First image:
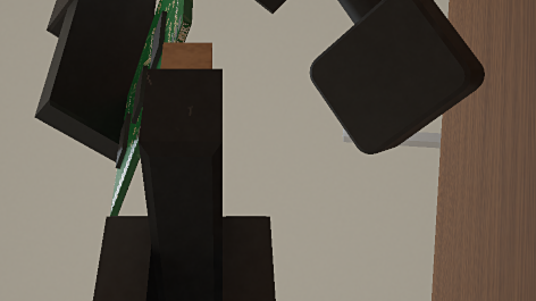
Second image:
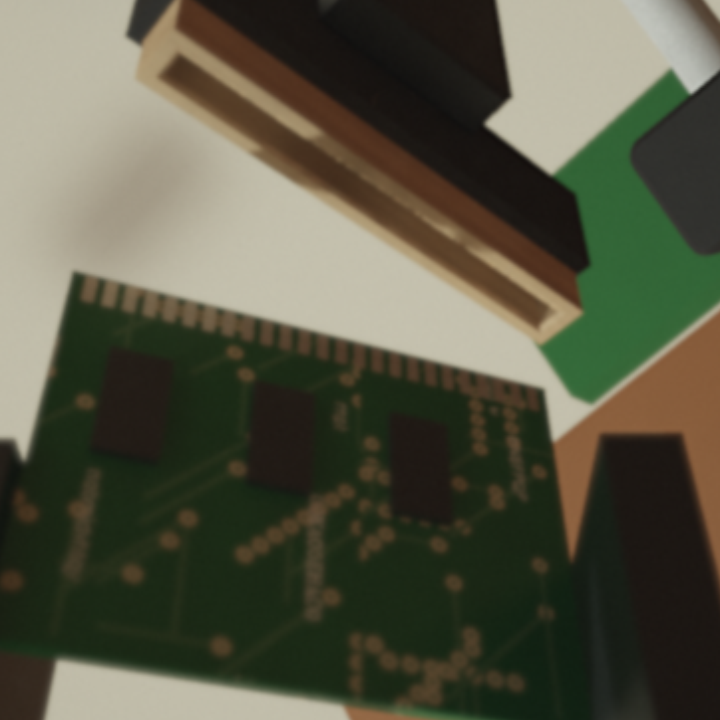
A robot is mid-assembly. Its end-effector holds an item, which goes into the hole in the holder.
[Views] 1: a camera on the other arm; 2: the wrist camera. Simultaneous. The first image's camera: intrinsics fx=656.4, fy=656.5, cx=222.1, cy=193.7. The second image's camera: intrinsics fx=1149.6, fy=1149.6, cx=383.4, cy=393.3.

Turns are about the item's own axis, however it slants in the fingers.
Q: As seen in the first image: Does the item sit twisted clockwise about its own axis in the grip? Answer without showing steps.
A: No
